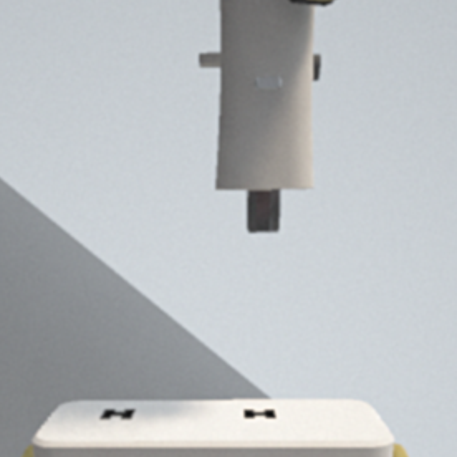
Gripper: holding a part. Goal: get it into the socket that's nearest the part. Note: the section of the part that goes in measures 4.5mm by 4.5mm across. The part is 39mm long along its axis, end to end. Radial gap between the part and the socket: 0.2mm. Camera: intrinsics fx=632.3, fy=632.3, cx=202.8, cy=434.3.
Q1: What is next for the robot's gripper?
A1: It's lined up and straight, so slide it straight in.
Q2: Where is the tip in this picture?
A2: (262, 232)
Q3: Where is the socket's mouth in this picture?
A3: (259, 413)
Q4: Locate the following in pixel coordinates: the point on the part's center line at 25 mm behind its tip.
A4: (266, 25)
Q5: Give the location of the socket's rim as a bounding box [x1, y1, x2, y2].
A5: [243, 408, 276, 419]
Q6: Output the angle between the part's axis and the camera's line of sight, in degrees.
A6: 87°
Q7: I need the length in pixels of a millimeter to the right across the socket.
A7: 6.5
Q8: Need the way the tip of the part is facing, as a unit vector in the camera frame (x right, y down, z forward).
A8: [0.01, 0.94, 0.35]
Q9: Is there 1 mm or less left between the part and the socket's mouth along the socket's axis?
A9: No
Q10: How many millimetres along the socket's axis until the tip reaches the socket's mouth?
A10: 26.8 mm
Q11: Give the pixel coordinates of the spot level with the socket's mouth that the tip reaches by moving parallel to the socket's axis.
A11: (259, 413)
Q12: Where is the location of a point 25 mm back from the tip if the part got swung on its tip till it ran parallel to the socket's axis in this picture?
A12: (266, 25)
